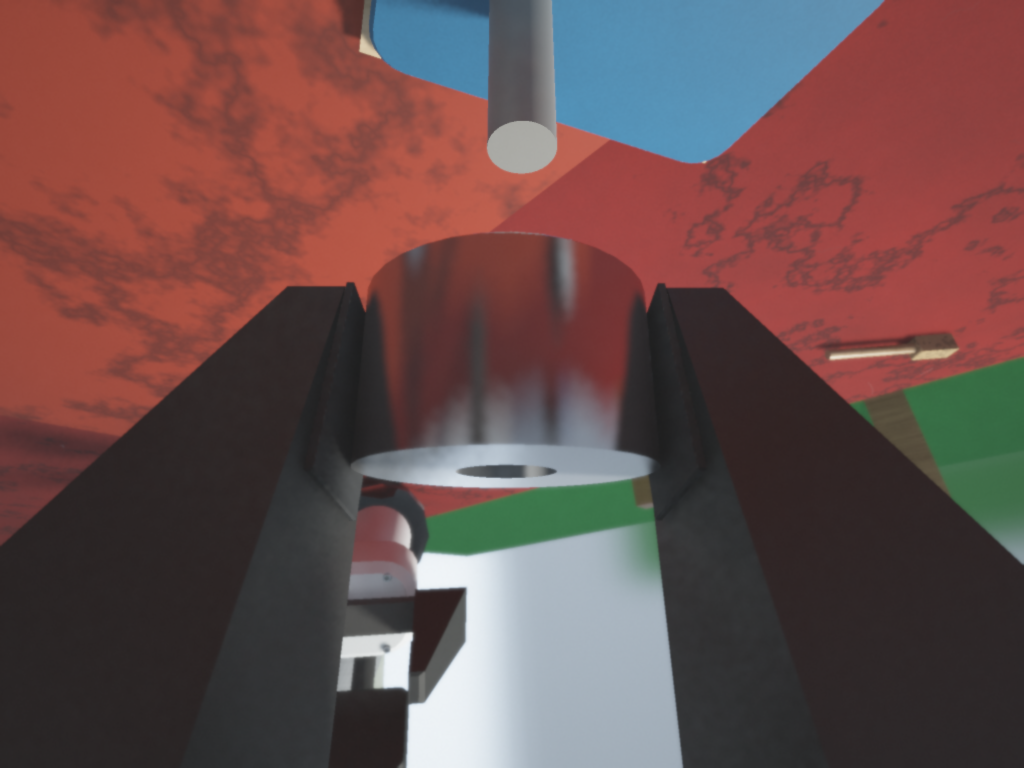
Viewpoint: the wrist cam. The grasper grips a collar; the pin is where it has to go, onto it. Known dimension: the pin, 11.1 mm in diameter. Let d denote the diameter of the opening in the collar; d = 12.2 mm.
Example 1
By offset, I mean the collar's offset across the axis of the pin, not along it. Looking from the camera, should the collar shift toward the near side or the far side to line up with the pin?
Far side

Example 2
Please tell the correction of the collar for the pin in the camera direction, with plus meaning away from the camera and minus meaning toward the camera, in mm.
+4 mm

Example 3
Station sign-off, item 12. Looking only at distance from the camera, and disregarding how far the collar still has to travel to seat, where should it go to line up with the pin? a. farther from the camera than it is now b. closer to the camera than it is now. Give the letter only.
a

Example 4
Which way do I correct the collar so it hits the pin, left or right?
right
